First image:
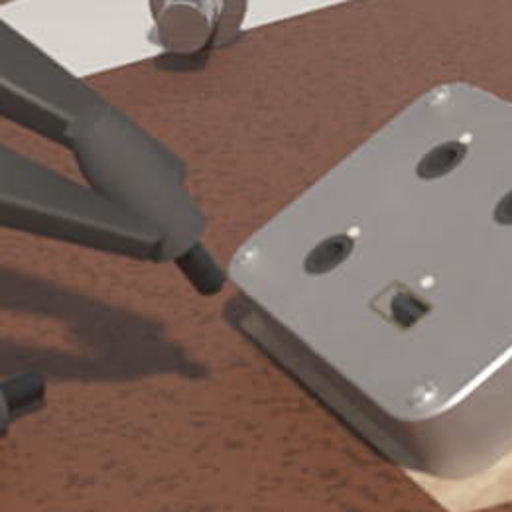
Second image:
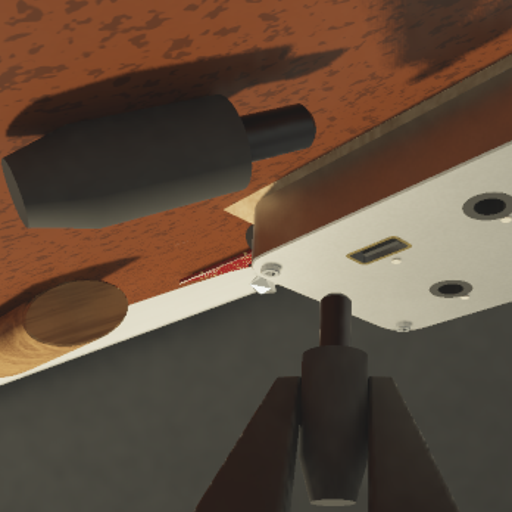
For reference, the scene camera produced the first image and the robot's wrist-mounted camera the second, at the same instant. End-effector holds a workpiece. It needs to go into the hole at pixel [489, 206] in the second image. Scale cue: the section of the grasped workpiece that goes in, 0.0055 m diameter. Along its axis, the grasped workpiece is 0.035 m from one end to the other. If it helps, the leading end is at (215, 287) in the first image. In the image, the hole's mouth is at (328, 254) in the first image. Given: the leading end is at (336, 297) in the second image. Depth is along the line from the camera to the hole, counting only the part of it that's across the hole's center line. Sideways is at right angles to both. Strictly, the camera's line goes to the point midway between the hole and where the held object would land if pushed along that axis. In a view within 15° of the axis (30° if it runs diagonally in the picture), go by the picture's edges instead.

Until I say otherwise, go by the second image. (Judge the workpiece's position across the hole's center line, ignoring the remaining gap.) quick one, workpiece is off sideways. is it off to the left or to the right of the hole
to the left
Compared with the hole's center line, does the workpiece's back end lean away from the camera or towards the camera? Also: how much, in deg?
Towards, 1 degree
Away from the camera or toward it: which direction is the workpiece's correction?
Away from the camera.
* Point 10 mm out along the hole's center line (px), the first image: (300, 213)
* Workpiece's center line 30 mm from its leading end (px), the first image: (106, 147)
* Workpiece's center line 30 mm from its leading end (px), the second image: (333, 468)
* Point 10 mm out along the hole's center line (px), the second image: (492, 254)
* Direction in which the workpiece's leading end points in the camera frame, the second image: [0.00, -0.94, 0.35]
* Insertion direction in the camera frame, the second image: [0.00, -0.94, 0.34]
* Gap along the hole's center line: 0.0200 m
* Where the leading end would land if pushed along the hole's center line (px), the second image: (337, 197)
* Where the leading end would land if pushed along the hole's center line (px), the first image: (279, 371)
